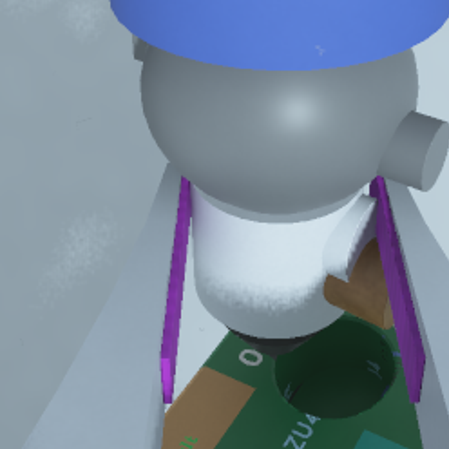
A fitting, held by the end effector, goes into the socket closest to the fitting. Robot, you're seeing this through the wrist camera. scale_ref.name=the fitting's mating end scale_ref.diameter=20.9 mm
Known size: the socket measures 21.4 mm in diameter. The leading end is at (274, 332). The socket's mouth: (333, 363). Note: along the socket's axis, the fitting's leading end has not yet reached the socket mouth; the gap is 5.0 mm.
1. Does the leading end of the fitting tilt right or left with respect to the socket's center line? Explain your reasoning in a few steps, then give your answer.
Leading end at (274, 332)
50 mm back along its center line: (278, 95)
If it were straight, that would be at (224, 99)
The difference has a component of 54.1 px right
At about 6.65 px/mm, that's 54.1 / 6.65 = 8.1 mm
Its tail end leans asin(8.1 / 50) = 9° that way, so its leading end points left
=> Left
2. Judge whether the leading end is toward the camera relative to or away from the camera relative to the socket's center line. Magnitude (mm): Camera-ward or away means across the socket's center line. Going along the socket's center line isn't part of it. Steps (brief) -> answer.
Leading end at (274, 332), socket at (333, 363)
Gap along the axis ≈ 5.0 mm
Pushed straight in, it lands at (278, 351)
Its miss has a component of 22.3 px away from the camera
Scale that way ≈ 4.49 px/mm
Offset = 22.3 / 4.49 = 5.0 mm
=> Away, 5.0 mm
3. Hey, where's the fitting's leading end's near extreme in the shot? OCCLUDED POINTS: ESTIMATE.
(277, 355)
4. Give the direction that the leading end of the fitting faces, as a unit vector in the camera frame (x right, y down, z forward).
[0.00, 0.88, 0.48]
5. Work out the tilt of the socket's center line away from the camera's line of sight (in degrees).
40°
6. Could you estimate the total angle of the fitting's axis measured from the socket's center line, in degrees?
9°
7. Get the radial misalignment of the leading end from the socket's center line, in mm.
10.6 mm
